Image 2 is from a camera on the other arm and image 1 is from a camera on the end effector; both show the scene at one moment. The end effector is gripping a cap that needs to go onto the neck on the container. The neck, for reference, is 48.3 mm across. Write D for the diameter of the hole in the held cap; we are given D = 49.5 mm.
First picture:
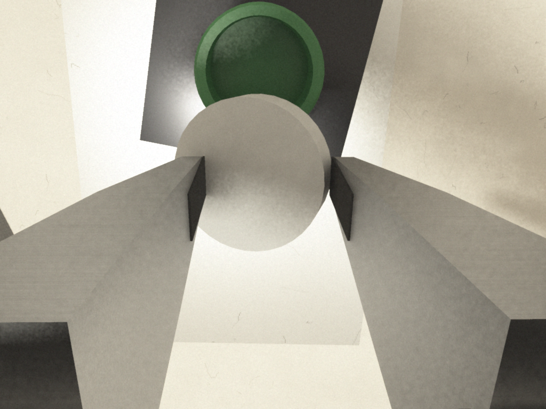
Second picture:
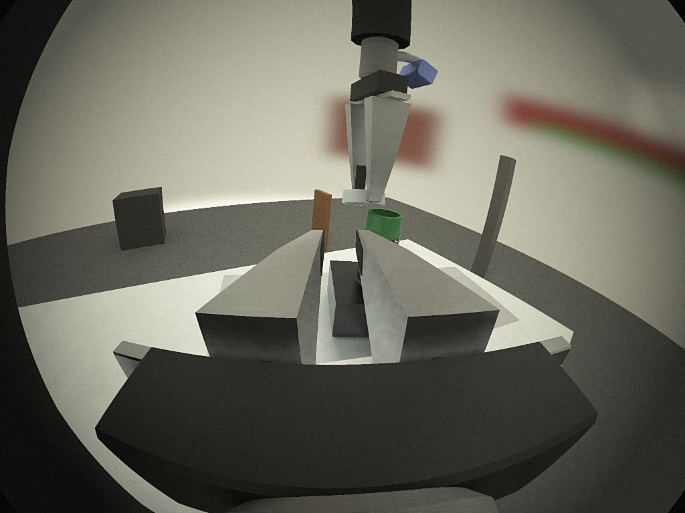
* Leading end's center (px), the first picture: (259, 168)
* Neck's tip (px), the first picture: (259, 73)
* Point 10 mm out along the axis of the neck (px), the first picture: (259, 75)
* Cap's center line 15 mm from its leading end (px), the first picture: (246, 177)
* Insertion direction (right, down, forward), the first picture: [-0.03, -0.35, 0.94]
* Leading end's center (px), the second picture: (363, 204)
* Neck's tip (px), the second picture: (385, 212)
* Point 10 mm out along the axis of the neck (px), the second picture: (386, 205)
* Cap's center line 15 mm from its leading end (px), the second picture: (364, 192)
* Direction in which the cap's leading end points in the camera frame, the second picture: [-0.06, 0.99, 0.12]
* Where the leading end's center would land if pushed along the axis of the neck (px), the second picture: (362, 212)
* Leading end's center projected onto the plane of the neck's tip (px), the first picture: (259, 161)

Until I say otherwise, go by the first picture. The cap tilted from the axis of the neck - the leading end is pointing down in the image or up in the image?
Down

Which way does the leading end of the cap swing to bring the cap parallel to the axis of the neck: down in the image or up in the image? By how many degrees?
Up, 3 degrees

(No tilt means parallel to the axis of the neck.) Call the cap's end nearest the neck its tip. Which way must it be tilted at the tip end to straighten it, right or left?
left

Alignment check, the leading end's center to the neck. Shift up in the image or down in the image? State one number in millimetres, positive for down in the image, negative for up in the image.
-33

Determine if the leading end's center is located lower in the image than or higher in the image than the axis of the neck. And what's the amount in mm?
Lower, 33 mm

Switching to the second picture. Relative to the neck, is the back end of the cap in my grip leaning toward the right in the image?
No

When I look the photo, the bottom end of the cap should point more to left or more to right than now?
left
